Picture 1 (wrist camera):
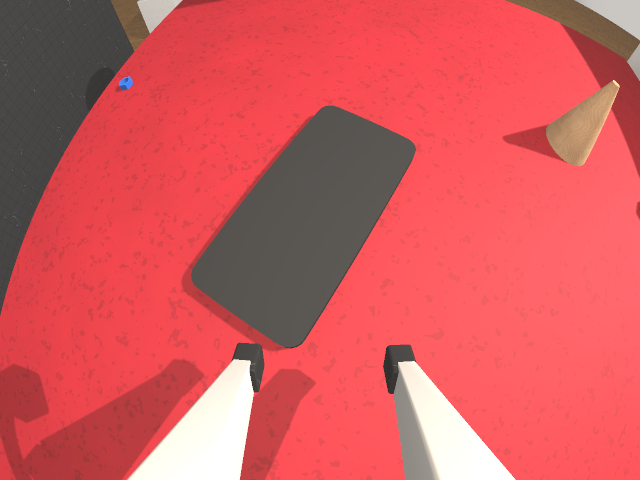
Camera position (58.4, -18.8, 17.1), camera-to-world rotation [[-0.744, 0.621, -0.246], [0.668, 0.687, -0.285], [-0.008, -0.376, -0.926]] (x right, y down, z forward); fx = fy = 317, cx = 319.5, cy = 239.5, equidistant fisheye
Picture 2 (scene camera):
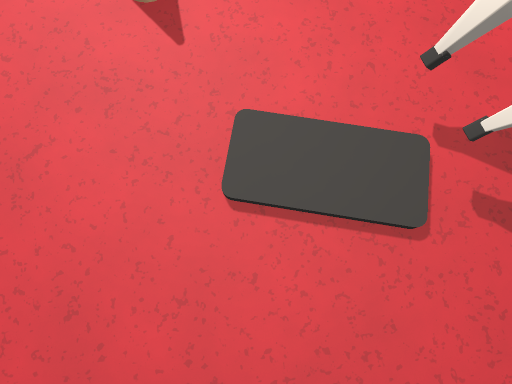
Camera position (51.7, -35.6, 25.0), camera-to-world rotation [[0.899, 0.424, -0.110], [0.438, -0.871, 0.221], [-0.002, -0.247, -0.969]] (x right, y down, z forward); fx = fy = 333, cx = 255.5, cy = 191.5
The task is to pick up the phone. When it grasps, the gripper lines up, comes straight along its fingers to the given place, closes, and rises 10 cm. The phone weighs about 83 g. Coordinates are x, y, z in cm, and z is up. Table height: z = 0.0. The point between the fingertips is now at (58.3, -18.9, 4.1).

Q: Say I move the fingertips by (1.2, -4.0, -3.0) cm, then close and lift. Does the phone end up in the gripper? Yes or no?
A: No

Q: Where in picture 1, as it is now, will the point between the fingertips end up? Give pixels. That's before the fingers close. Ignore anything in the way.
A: (253, 315)

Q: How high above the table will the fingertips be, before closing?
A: 1.1 cm

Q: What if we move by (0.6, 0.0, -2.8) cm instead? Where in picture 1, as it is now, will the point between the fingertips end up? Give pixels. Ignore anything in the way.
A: (314, 366)

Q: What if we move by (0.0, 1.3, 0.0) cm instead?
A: (346, 381)

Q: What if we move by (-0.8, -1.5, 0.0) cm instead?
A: (314, 317)

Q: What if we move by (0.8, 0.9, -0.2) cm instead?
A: (324, 386)

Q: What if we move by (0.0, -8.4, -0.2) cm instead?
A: (207, 219)

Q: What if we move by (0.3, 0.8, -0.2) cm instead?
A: (332, 376)

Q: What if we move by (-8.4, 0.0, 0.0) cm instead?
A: (454, 229)

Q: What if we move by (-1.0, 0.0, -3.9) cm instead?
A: (337, 346)
